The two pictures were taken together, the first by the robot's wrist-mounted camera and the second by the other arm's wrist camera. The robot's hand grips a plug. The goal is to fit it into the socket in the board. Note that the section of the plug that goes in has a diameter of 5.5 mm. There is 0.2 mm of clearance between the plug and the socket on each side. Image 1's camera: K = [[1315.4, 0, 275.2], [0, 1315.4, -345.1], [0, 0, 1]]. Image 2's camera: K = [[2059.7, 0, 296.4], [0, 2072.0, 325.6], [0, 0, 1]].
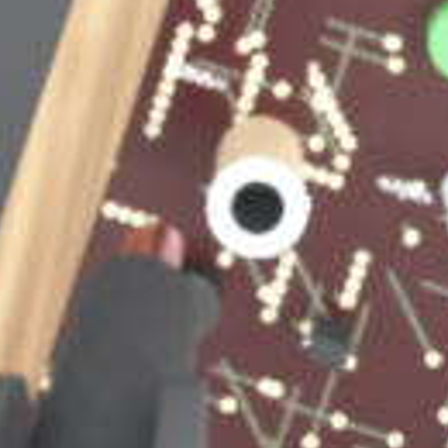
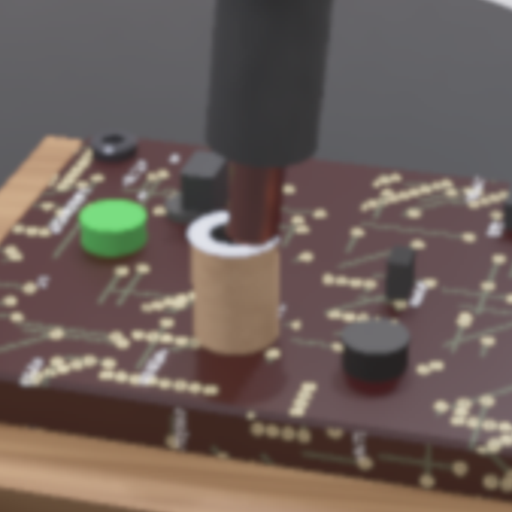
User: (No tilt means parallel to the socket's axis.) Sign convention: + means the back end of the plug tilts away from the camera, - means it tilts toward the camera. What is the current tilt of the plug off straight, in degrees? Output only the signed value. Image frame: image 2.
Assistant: -2
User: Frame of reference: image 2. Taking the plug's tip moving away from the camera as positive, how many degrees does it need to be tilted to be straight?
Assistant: -2°
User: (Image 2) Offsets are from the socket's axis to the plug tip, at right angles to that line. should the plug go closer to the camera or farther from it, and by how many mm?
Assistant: farther from the camera, 10 mm
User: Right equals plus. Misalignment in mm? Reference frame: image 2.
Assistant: 2 mm
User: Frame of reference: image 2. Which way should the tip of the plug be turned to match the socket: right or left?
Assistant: Right
